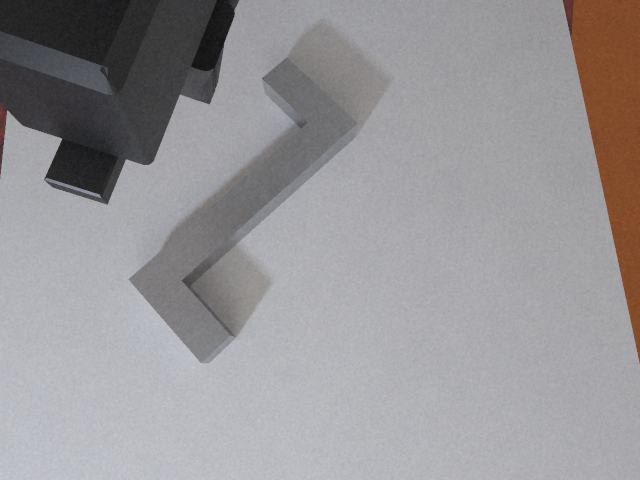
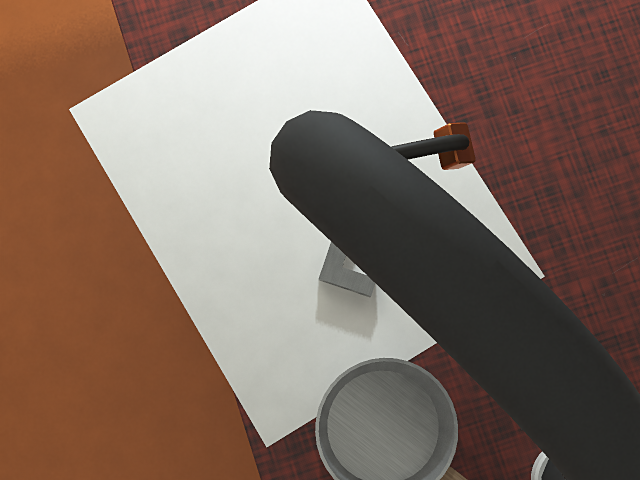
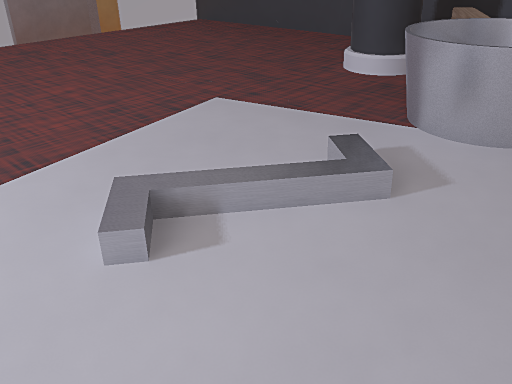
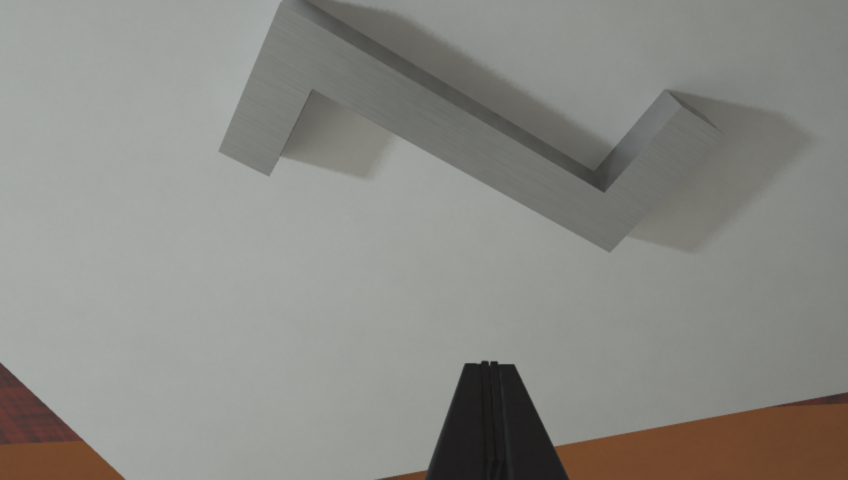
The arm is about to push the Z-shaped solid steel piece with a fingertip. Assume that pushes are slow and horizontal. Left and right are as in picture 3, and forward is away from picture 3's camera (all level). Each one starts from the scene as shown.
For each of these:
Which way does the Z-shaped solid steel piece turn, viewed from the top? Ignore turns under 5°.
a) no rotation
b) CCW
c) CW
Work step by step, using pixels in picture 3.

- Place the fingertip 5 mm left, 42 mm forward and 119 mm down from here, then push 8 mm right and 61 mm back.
Center of mass: (253, 187)
Path: (244, 153) to (257, 196)
The line of the push goes through the center of mass.
That leaves almost no lever to turn it.
Answer: a

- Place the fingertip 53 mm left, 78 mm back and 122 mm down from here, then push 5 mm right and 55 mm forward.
Center of mass: (253, 187)
Path: (125, 271) to (160, 208)
Looking along the push, its line passes 46 mm left of the center of mass.
Pushing on the left turns it clockwise.
Answer: c

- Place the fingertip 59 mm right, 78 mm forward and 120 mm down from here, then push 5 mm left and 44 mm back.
Center of mass: (253, 187)
Path: (337, 132) to (339, 156)
Looking along the push, its line passes 48 mm left of the center of mass.
Pushing on the left turns it clockwise.
Answer: c

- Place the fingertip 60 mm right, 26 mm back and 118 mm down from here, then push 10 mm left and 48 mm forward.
Center of mass: (253, 187)
Path: (369, 198) to (336, 162)
Looking along the push, its line passes 53 mm right of the center of mass.
Pushing on the right turns it counterclockwise.
Answer: b

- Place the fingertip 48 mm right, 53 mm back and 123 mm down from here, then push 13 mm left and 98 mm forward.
Center of mass: (253, 187)
Path: (355, 235) to (307, 155)
Looking along the push, its line passes 40 mm right of the center of mass.
Pushing on the right turns it counterclockwise.
Answer: b

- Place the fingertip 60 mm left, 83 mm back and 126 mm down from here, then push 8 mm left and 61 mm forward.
Center of mass: (253, 187)
Path: (106, 285) to (122, 214)
Looking along the push, its line passes 71 mm left of the center of mass.
Pushing on the left turns it clockwise.
Answer: c
